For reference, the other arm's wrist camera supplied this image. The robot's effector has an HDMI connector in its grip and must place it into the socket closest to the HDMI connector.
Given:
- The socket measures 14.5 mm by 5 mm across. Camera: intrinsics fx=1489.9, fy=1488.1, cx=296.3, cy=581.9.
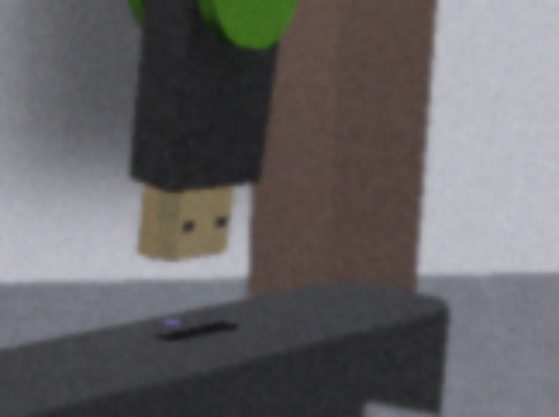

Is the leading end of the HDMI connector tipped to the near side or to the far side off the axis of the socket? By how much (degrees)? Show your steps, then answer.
If it were straight, the HDMI connector would be seen about 80° from end-on
It's seen about 75° from end-on
Its top leans 80 - 75 = 5° to the near side, so its leading end points to the far side
So: 5° to the far side
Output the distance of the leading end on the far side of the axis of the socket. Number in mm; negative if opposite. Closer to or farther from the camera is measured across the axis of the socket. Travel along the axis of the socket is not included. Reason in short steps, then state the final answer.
Leading end at (187, 253), socket at (200, 331)
Gap along the axis ≈ 11.8 mm
Pushed straight in, it lands at (186, 345)
Its miss has a component of 14.2 px to the near side
Scale that way ≈ 1.77 px/mm
Offset = 14.2 / 1.77 = 8.0 mm
So: -8.0
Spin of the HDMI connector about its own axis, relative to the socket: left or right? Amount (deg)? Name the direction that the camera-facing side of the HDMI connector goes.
1° right
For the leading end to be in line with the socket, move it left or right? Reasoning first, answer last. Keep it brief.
Leading end at (187, 253), socket at (200, 331)
Gap along the axis ≈ 11.8 mm
Pushed straight in, it lands at (186, 345)
Its miss has a component of 13.8 px left
Scale that way ≈ 7.62 px/mm
Offset = 13.8 / 7.62 = 1.8 mm
So: Right
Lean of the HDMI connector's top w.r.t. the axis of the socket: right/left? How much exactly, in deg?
6° right
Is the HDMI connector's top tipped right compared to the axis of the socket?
Yes
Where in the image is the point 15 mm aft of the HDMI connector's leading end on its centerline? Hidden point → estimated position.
(201, 132)
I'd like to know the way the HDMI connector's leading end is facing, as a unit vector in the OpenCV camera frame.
[-0.14, 0.88, 0.44]
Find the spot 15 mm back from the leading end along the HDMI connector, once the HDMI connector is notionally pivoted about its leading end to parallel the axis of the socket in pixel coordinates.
(189, 129)
